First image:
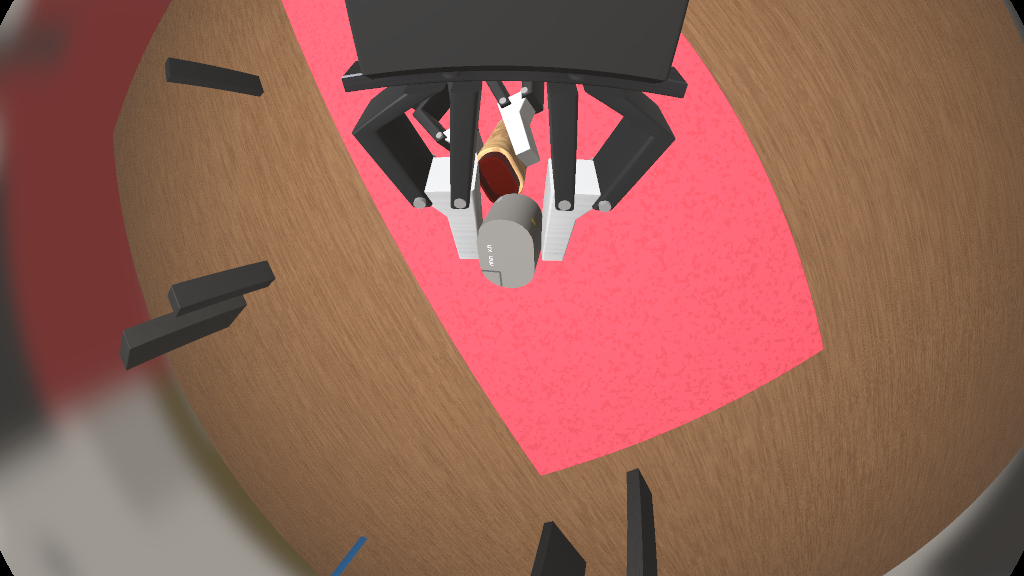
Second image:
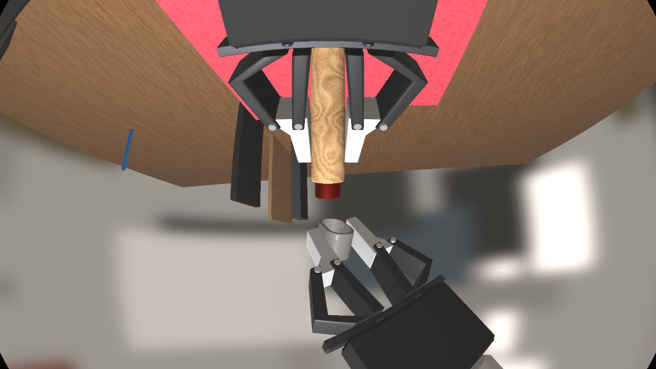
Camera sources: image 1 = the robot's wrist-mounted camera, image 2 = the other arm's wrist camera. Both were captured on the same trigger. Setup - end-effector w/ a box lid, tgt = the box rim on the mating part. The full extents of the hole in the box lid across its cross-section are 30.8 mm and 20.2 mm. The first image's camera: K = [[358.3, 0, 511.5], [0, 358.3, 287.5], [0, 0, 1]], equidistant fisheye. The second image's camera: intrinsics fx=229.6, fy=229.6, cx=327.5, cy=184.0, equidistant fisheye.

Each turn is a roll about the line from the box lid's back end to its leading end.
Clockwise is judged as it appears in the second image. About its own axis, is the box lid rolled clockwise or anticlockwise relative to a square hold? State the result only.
clockwise

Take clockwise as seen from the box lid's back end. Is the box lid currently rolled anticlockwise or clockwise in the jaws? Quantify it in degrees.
5 degrees anticlockwise

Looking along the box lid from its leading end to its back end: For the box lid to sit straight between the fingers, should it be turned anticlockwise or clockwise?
anticlockwise
